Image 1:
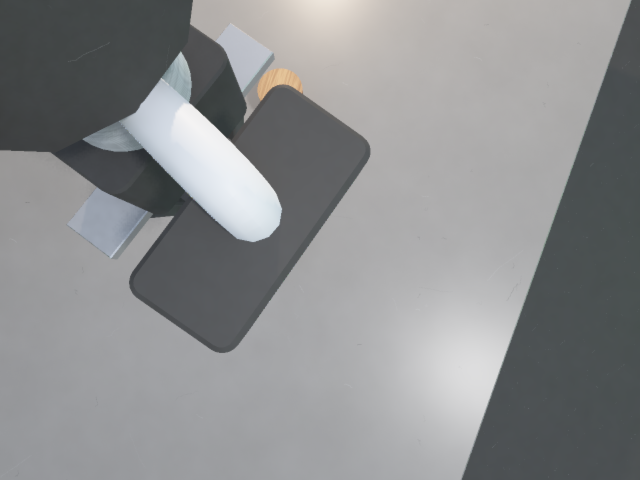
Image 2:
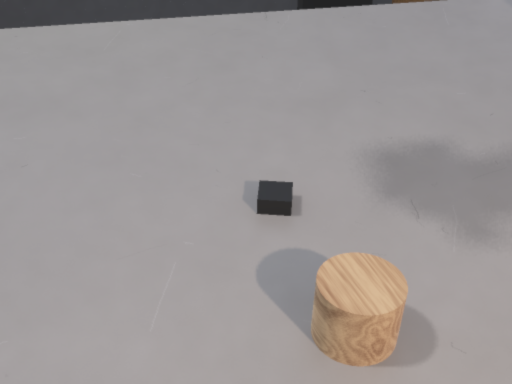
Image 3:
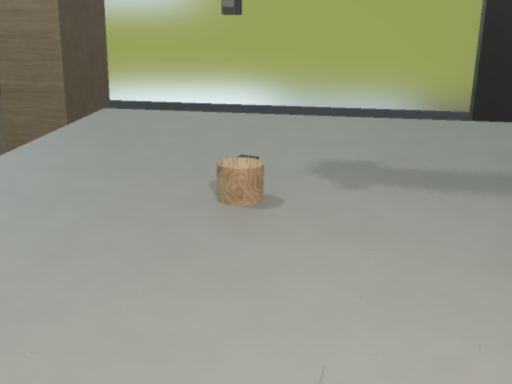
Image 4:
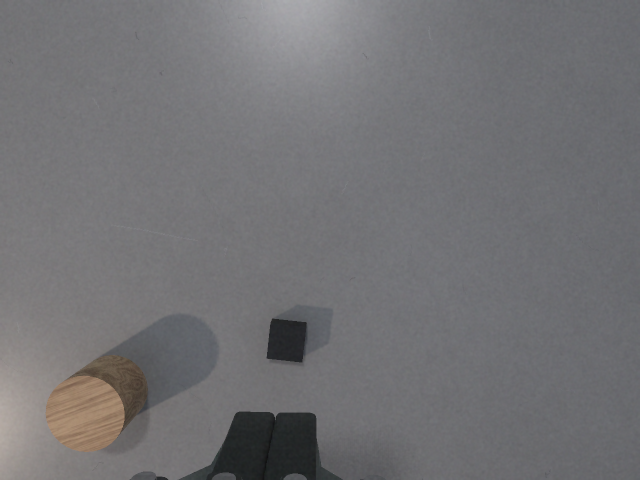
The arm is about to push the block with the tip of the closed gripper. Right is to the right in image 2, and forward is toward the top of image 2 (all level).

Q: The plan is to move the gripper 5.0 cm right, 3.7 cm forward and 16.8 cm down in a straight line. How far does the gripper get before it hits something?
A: About 17.3 cm
